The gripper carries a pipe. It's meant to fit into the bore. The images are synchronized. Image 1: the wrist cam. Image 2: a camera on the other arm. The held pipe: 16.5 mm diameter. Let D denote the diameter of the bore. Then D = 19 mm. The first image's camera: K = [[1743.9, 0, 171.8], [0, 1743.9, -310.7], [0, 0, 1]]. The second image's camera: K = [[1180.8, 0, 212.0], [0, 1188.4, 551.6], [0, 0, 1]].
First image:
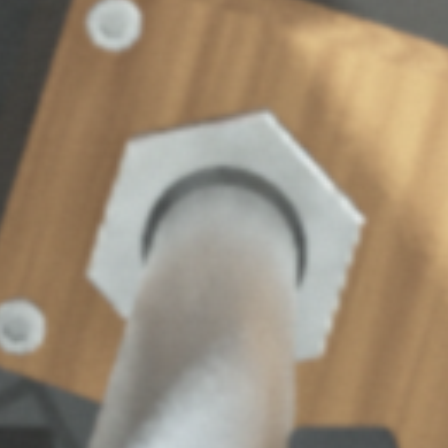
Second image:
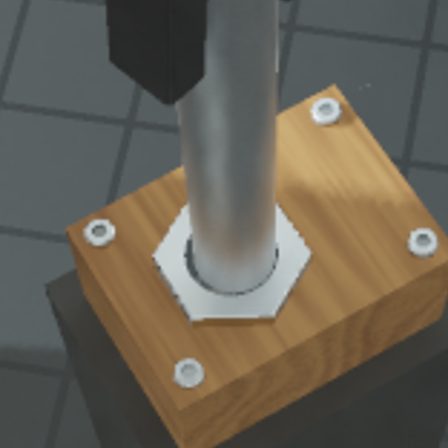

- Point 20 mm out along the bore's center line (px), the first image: (214, 305)
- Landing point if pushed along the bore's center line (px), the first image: (224, 257)
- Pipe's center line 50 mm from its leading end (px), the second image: (226, 91)
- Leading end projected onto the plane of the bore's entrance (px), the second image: (234, 256)
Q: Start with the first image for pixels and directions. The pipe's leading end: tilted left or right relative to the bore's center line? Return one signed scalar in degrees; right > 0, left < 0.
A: 0
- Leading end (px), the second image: (234, 255)
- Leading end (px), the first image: (223, 258)
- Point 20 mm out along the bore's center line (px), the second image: (228, 196)
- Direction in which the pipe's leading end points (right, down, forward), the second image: [0.04, 0.29, 0.96]
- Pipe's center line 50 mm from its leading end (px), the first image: (196, 427)
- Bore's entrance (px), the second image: (231, 253)
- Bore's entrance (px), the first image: (223, 249)
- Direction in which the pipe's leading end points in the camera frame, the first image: [0.08, 0.04, 1.00]
